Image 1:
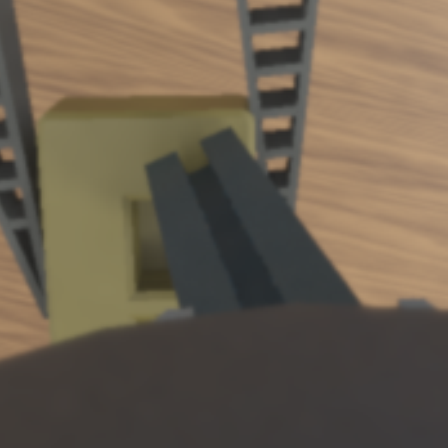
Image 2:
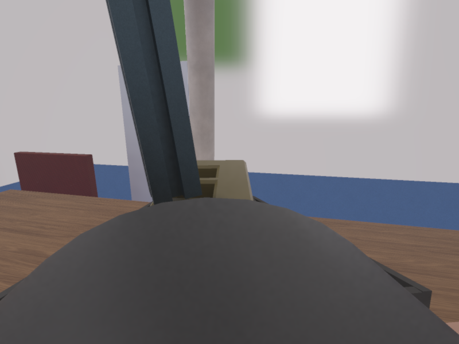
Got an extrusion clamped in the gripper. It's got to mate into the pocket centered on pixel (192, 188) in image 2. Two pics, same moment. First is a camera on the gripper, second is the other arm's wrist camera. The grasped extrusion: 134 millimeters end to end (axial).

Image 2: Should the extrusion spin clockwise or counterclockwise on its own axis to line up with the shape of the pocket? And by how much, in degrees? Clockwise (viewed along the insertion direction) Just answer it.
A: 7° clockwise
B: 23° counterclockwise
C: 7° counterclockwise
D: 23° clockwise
D

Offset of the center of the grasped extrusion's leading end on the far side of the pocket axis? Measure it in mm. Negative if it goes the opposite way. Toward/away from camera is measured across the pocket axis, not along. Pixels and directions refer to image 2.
-12.4

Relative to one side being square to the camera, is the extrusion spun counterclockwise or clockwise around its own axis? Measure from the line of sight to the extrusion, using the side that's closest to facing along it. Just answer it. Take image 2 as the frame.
counterclockwise

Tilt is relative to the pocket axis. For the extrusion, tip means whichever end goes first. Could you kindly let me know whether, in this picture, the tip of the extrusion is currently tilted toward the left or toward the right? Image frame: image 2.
The tip is tilted toward the right.

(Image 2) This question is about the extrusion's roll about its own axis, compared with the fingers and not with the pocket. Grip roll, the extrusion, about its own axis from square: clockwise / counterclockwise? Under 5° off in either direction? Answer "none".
counterclockwise

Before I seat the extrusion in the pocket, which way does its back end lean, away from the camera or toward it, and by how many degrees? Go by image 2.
Away from the camera, by 2 degrees.

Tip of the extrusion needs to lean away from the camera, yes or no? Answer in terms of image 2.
Yes
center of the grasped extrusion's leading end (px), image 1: (206, 187)
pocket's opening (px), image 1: (180, 246)
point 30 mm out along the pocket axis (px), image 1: (173, 284)
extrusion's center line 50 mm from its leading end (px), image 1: (233, 244)
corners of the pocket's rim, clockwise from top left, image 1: (130, 201), (226, 199), (229, 290), (134, 294)
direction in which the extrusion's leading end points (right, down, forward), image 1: [-0.23, -0.22, 0.95]
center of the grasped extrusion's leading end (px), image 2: (174, 193)
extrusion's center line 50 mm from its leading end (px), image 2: (151, 76)
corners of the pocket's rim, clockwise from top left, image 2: (176, 181), (214, 180), (212, 196), (167, 196)
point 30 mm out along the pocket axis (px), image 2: (189, 128)
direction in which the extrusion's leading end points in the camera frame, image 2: [0.12, 0.95, 0.30]
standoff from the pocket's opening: 3.1 mm
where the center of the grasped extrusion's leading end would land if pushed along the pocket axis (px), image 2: (175, 199)
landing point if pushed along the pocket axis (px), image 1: (207, 184)
